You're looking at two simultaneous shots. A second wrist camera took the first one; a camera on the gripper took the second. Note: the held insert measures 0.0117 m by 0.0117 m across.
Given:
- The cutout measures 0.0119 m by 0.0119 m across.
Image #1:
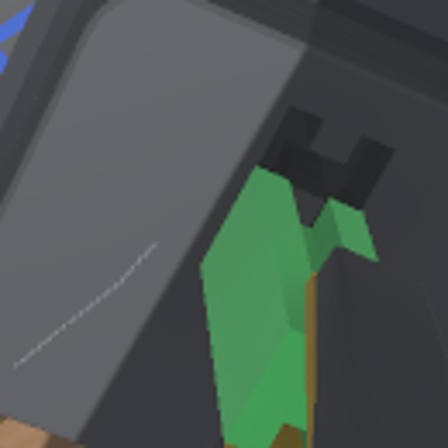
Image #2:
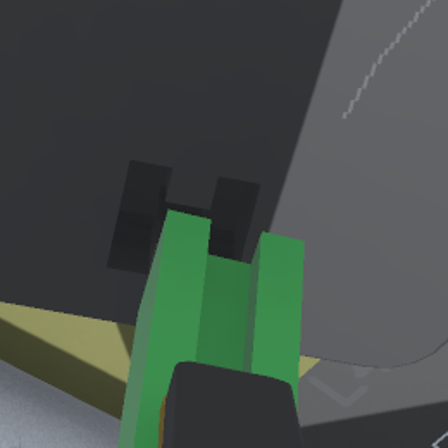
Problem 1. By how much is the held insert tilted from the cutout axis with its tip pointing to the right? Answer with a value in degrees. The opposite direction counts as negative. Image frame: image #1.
-4.0
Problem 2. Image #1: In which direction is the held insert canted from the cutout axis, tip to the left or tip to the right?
Left
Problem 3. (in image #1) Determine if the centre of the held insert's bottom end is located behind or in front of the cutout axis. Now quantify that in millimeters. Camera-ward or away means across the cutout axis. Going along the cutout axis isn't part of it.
Behind, 0.9 mm
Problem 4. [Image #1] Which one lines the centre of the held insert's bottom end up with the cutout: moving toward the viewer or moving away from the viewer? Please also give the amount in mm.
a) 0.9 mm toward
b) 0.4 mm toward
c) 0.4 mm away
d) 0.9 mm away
a
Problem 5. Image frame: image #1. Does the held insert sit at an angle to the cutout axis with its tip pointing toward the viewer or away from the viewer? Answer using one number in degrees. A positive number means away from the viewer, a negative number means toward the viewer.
+3.2
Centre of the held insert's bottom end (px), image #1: [281, 238]
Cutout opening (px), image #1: [317, 174]
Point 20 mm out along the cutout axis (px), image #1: [327, 277]
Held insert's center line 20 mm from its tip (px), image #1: [303, 340]
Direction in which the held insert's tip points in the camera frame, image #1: [-0.09, -0.40, 0.91]
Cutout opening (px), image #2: [182, 226]
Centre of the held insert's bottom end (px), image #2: [219, 277]
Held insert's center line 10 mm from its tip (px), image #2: [211, 359]
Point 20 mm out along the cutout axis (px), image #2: [173, 367]
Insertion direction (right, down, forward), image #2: [0.01, -0.45, 0.89]
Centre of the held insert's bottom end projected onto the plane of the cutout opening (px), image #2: [222, 206]
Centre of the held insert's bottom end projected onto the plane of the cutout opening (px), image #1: [277, 185]
